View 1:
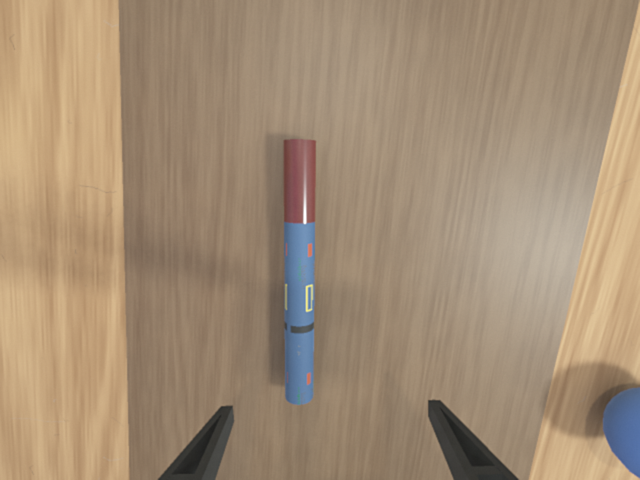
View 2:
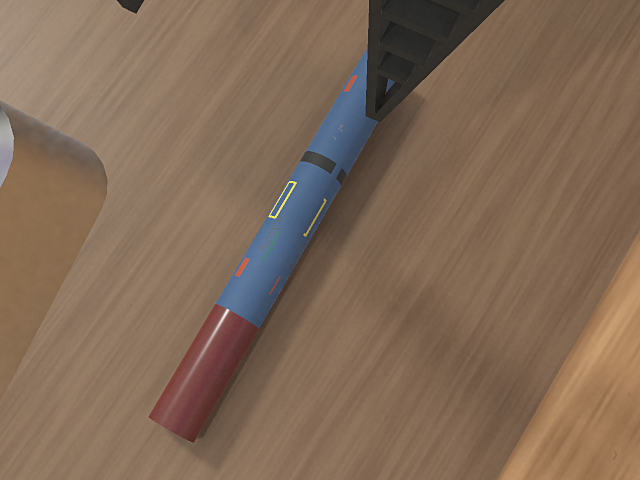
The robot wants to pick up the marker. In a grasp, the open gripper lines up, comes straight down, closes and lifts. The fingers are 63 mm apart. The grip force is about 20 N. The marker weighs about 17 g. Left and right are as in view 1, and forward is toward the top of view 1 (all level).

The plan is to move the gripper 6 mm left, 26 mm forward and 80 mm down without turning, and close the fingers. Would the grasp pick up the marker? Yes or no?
Yes
